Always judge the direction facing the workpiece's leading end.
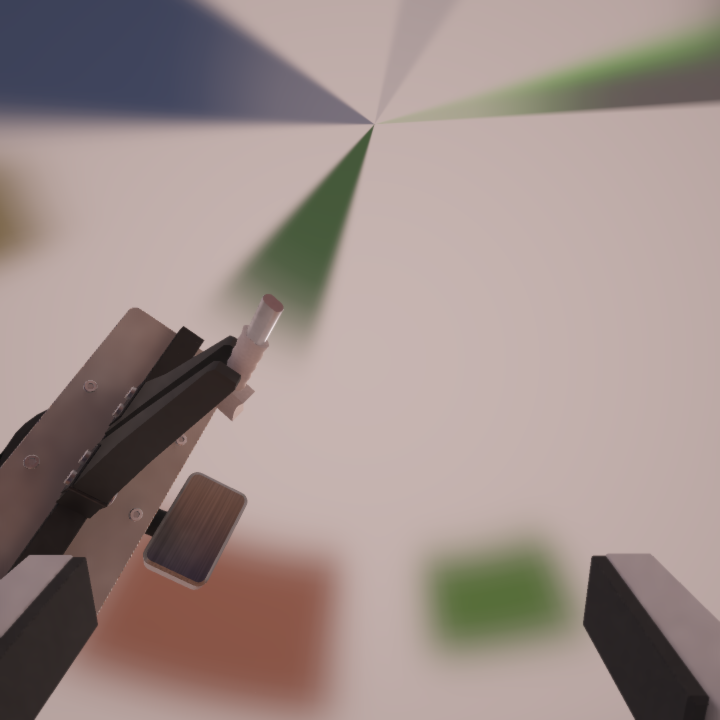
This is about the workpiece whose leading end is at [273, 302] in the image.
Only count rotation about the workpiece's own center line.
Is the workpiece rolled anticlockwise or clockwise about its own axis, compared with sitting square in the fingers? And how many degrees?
clockwise, 16°
